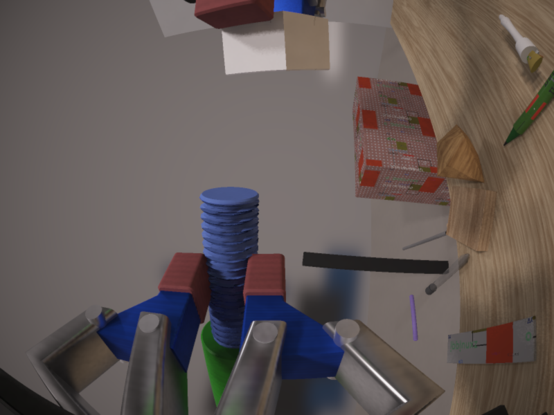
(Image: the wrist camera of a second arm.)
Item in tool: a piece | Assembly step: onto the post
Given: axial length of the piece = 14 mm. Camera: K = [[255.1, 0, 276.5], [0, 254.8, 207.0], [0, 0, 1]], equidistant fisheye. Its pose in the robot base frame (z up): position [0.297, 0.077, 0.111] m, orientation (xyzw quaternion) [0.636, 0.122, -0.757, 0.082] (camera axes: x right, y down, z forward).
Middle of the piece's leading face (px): (274, 71)
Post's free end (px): (229, 192)
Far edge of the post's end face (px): (231, 186)
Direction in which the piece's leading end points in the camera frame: [0.06, 0.86, 0.51]
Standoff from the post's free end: 32.7 mm
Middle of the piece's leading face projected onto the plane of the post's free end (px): (269, 189)
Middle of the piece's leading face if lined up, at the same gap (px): (233, 65)
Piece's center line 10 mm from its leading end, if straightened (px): (276, 37)
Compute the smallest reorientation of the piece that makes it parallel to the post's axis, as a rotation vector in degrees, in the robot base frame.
[-3, 0, 15]
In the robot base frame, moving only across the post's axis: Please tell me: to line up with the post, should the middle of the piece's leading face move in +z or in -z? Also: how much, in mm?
+z, 9.0 mm
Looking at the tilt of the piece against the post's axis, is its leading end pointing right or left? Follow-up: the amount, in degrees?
Right, 7 deg
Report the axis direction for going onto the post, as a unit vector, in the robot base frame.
[0.00, -1.00, 0.01]
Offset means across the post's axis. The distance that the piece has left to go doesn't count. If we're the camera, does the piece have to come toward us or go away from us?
toward us
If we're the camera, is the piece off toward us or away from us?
away from us
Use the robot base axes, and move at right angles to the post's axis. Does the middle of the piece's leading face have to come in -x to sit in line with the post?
No
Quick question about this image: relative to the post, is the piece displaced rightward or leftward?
It's displaced rightward.
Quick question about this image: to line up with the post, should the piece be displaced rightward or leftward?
It should be displaced leftward.
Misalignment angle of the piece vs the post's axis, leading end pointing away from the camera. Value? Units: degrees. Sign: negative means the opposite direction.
13
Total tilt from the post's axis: 15 deg
